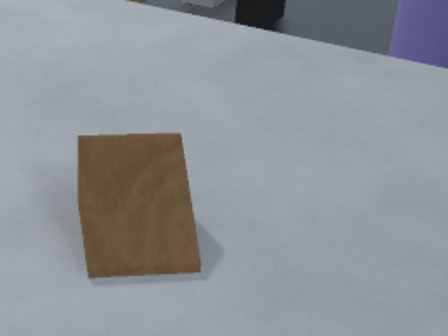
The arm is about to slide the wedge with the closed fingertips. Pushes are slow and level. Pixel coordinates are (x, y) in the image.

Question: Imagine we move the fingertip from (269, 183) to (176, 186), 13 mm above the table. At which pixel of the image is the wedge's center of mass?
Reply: (134, 202)

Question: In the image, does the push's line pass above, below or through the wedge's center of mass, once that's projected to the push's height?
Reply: Through it

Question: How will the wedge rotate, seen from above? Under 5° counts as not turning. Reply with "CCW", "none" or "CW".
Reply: none
